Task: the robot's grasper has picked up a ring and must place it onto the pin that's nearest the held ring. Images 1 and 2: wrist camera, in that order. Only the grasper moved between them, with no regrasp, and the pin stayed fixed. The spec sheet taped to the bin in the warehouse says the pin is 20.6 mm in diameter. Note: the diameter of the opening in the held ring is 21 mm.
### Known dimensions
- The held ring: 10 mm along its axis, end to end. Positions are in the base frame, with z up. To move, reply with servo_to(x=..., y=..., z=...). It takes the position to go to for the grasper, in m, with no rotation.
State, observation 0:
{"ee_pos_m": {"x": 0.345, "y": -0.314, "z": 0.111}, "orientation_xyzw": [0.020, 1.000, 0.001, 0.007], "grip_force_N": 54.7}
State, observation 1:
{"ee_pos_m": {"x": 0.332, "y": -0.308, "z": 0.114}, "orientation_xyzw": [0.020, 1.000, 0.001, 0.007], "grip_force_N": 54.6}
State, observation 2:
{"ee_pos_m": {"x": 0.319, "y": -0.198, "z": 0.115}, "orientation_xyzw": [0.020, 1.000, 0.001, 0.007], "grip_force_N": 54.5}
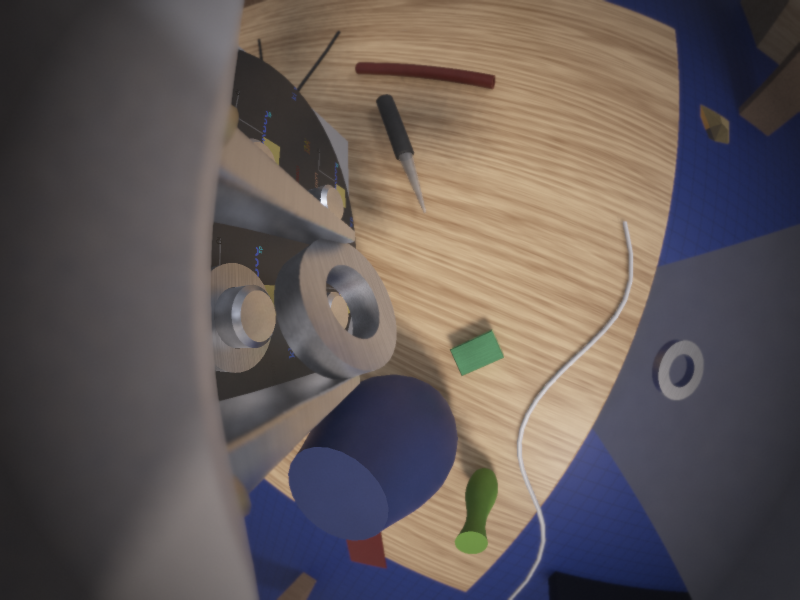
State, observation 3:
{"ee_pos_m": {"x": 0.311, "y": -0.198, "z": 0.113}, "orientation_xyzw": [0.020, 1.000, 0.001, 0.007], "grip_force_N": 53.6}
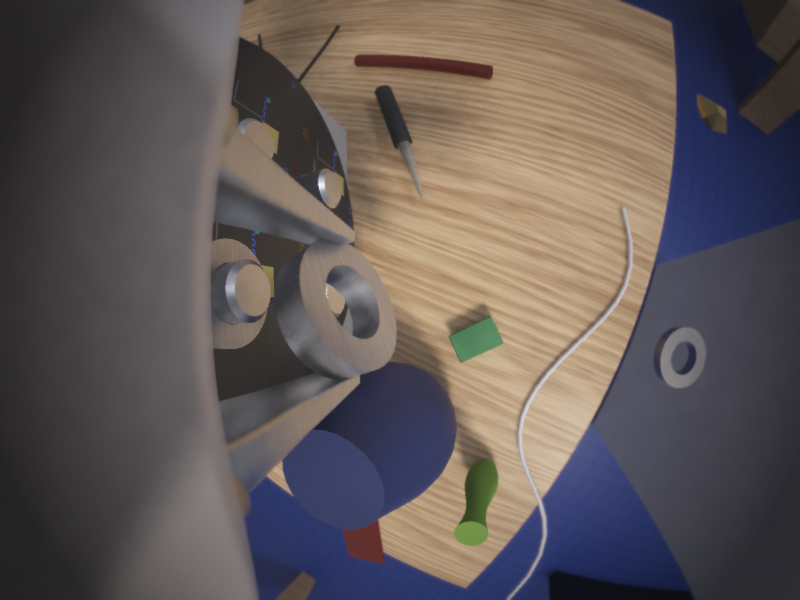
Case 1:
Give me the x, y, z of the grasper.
{"x": 0.311, "y": -0.198, "z": 0.113}
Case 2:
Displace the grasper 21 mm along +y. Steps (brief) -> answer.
Now at {"x": 0.311, "y": -0.198, "z": 0.113}
Move by {"x": 0.000, "y": 0.021, "z": 0.000}
x: 0.311 + 0.000 = 0.311
y: -0.198 + 0.021 = -0.177
z: 0.113 + 0.000 = 0.113
Answer: servo_to(x=0.311, y=-0.177, z=0.113)
